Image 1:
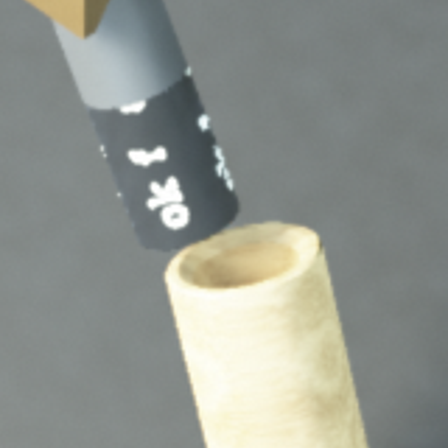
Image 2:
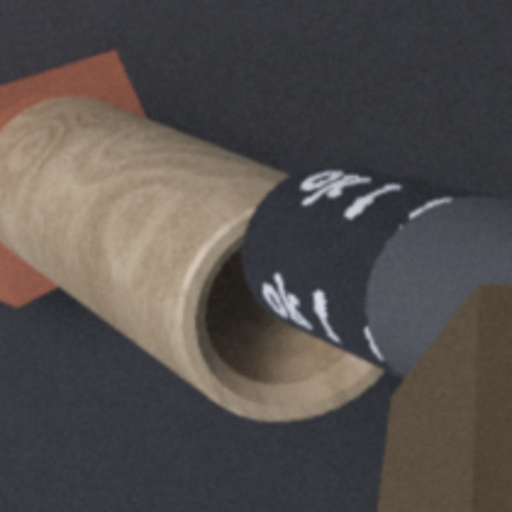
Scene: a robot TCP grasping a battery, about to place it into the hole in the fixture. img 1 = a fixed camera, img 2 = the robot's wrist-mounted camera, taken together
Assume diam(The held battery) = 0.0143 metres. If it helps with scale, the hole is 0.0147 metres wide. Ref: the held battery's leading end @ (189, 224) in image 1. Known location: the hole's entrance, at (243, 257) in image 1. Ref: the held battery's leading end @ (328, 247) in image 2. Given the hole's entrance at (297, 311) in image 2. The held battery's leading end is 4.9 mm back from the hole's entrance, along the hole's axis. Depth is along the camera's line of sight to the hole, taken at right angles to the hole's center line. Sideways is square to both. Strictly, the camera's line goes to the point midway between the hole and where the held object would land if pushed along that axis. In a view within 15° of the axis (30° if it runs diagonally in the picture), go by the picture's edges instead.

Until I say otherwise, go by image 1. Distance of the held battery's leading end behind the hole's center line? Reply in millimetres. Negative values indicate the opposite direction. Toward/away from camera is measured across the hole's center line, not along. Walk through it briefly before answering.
Image 1: tip at (189, 224), hole at (243, 257)
Image 2: tip at (328, 247), hole at (297, 311)
Let g be the gap along the axis, d the offset away from image 1's camera, and s the offset to the right in image 1
s ≈ -5.9 mm
In image 1 it looks 6.0 mm out along the axis: 0.91 g + 0.42 d = 6.0
In image 2 it looks -5.7 mm across the axis (down is positive): -0.92 d + 0.39 s = -5.7
Solving: g = 4.9 mm, d = 3.7 mm
=> 3.7

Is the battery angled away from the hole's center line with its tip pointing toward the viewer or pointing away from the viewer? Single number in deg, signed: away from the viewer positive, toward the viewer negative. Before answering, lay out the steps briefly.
Tip at (189, 224)
30 mm back along its center line: (114, 28)
If it were straight, that would be at (140, 20)
The difference has a component of 0.2 px toward the viewer
At about 2.79 px/mm, that's 0.2 / 2.79 = 0.1 mm
Its back end leans asin(0.1 / 30) = 0° that way
=> 0

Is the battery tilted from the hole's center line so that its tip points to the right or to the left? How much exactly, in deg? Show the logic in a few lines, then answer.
Tip at (189, 224)
30 mm back along its center line: (114, 28)
If it were straight, that would be at (140, 20)
The difference has a component of 26.9 px to the left
At about 7.79 px/mm, that's 26.9 / 7.79 = 3.5 mm
Its back end leans asin(3.5 / 30) = 7° that way, so its tip points to the right
=> Right, 7 degrees
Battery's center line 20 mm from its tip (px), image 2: (457, 291)
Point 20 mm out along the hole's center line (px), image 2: (431, 385)
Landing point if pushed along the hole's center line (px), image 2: (298, 234)
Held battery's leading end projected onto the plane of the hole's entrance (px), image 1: (197, 256)

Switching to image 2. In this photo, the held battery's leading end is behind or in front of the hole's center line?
In front
